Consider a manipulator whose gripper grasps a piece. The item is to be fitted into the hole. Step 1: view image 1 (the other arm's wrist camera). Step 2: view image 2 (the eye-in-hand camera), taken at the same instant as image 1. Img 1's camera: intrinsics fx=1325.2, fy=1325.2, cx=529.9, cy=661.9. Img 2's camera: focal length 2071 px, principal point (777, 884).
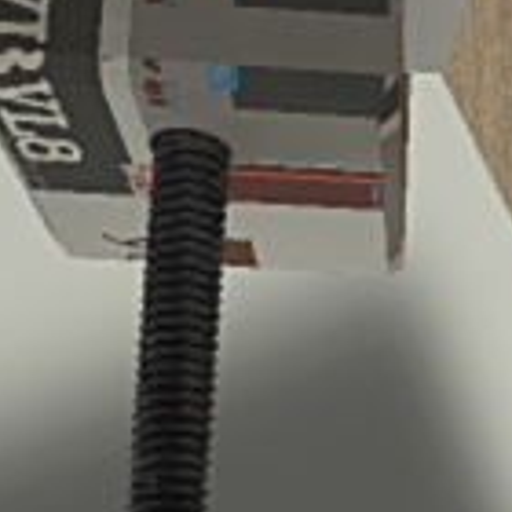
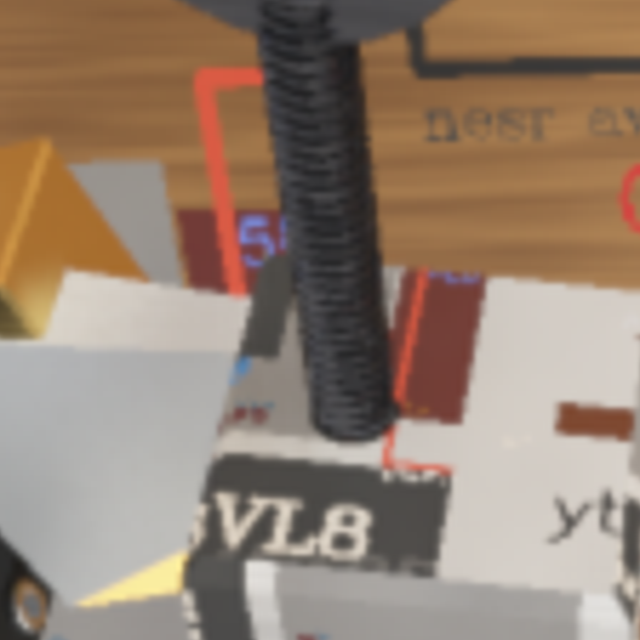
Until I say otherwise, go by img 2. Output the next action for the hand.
It's lined up and straight, so push it straight in.
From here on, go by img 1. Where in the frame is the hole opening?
(190, 150)
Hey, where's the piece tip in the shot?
(192, 152)
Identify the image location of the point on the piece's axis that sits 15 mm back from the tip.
(179, 336)
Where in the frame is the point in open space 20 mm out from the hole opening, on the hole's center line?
(173, 397)
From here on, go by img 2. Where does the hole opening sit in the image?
(353, 411)
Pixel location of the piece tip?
(353, 408)
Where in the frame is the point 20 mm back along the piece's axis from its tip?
(325, 180)
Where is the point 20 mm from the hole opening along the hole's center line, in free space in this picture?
(326, 184)
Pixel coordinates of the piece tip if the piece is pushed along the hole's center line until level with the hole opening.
(353, 410)
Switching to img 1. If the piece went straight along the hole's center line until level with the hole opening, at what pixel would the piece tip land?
(192, 150)
